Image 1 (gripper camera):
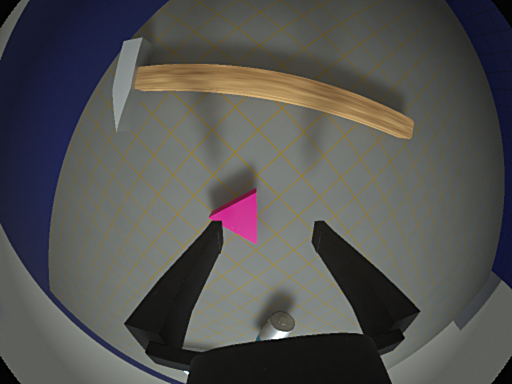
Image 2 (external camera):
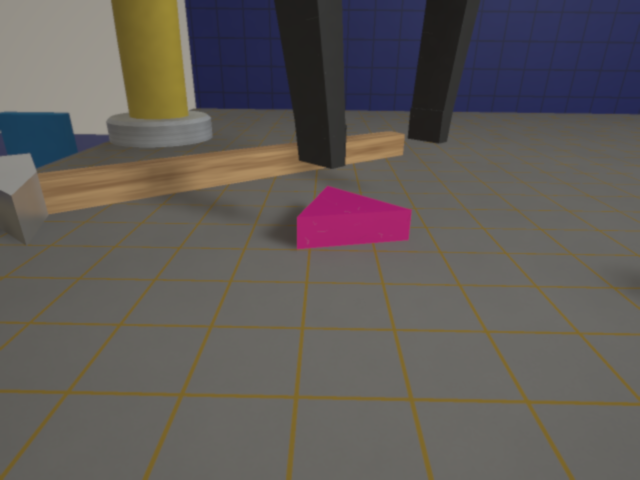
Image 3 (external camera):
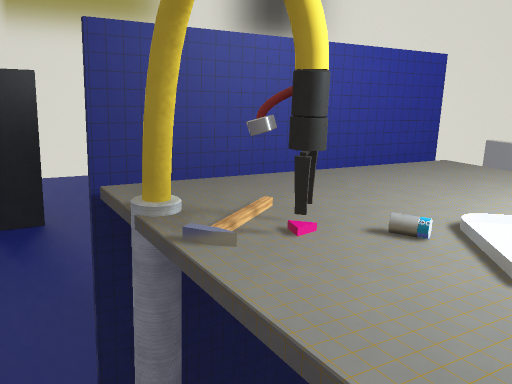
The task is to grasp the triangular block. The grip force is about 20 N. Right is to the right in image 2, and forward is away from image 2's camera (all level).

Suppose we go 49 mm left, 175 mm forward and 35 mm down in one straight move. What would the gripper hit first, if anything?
The hammer
